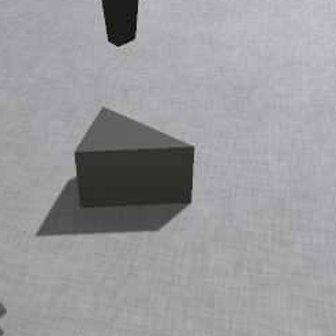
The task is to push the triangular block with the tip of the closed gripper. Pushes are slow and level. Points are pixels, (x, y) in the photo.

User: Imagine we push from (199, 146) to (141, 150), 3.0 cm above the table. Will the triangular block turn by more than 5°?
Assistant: Yes.
